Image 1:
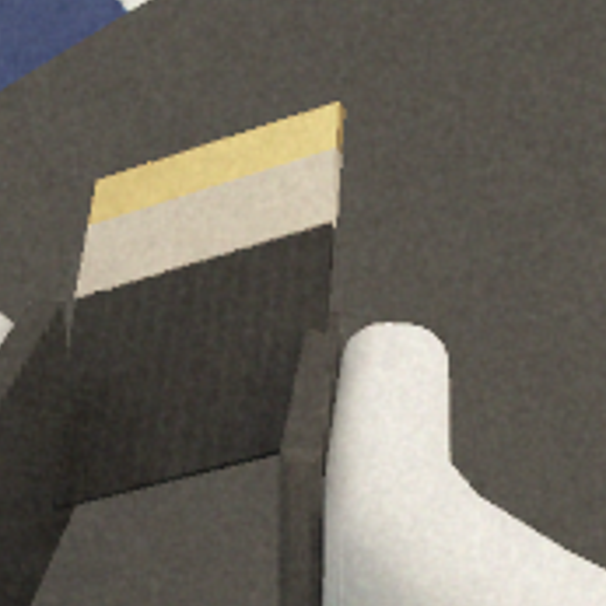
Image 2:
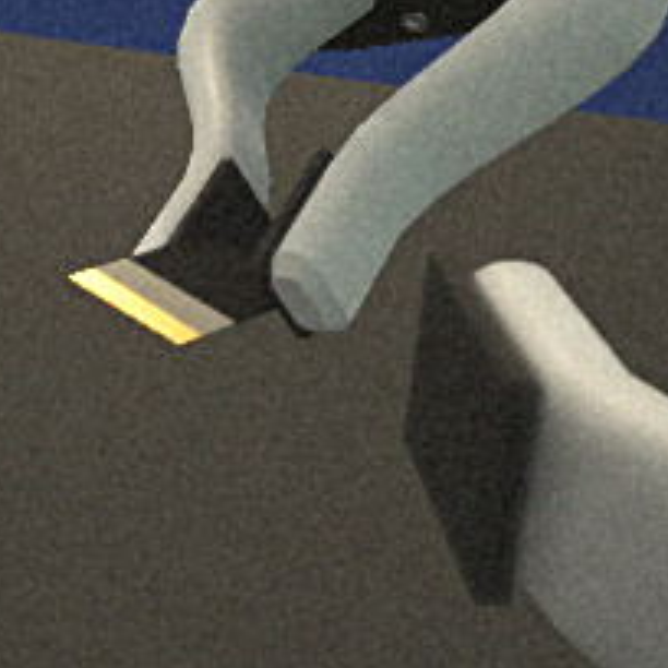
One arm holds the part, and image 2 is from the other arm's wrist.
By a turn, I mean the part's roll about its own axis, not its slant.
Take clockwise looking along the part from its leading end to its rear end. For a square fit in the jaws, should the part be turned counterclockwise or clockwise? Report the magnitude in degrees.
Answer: Counterclockwise, 27°
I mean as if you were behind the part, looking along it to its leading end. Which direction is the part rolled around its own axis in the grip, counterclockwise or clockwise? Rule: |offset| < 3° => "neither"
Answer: Counterclockwise
